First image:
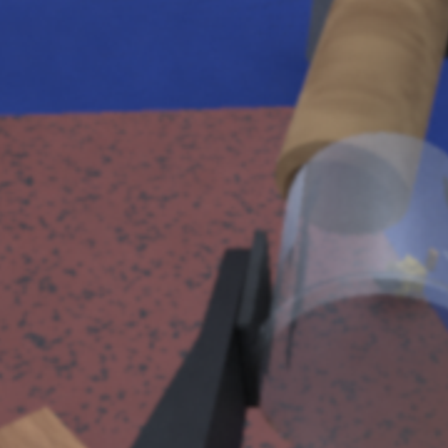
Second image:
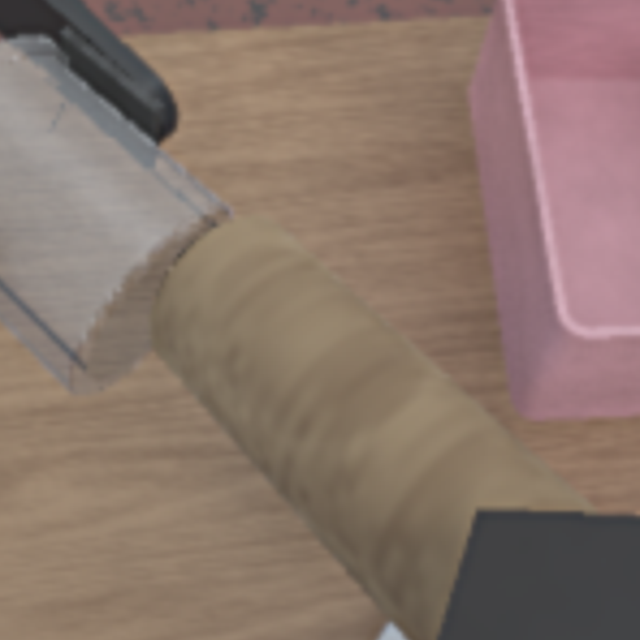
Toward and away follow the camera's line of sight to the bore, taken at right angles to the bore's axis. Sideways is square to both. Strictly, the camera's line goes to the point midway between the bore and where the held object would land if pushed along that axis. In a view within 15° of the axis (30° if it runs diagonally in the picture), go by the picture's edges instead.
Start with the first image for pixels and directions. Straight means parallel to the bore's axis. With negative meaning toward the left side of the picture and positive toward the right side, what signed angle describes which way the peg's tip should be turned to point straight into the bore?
+10°
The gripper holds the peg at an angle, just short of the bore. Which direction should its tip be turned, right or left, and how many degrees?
Right, 10 degrees
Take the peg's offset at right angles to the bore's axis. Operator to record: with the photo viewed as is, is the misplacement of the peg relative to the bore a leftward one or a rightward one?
Leftward
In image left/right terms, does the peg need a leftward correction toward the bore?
No
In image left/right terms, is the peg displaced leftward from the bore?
Yes
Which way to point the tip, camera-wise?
Toward the camera.
